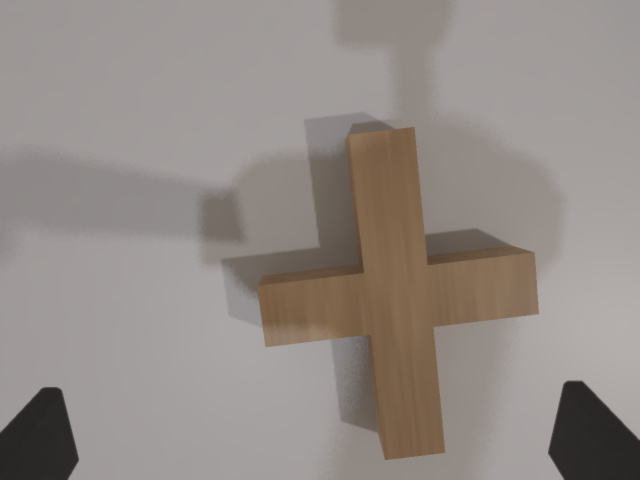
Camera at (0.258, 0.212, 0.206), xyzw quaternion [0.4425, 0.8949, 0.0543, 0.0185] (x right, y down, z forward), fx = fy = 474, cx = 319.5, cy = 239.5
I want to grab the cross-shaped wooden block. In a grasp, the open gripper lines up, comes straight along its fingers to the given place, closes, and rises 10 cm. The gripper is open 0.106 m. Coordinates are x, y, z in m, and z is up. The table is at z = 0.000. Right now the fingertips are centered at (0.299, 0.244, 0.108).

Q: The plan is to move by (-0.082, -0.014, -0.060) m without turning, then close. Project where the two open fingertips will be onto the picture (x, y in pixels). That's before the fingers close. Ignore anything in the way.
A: (271, 119) and (592, 118)

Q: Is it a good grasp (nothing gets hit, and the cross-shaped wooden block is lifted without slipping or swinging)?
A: No.

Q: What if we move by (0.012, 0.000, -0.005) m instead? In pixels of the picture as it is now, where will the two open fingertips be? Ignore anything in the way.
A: (51, 456) and (510, 449)

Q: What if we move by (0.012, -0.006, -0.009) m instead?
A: (40, 430) and (484, 424)
